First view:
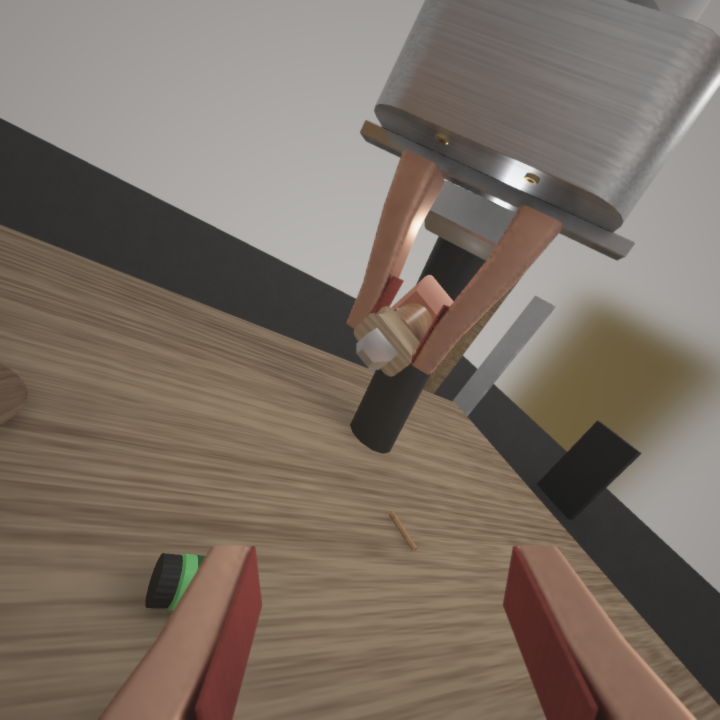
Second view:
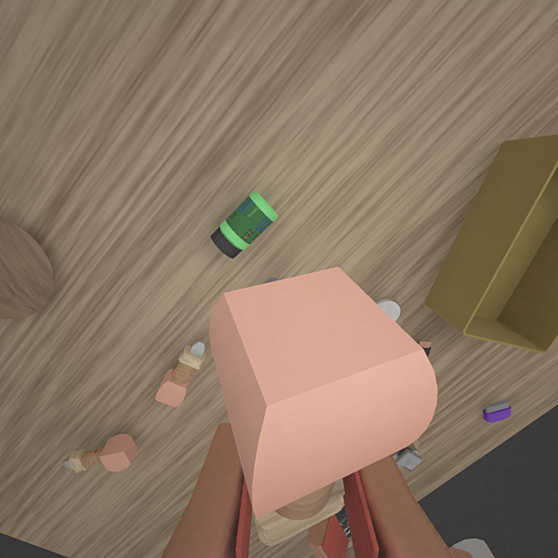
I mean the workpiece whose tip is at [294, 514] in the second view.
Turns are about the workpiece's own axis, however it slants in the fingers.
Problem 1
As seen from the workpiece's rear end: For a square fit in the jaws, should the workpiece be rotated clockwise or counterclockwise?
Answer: Clockwise
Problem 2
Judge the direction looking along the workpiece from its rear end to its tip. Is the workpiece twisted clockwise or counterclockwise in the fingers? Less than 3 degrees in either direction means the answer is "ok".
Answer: Counterclockwise
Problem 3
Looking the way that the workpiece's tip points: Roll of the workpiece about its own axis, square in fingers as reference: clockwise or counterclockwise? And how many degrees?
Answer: Counterclockwise, 21.5 degrees
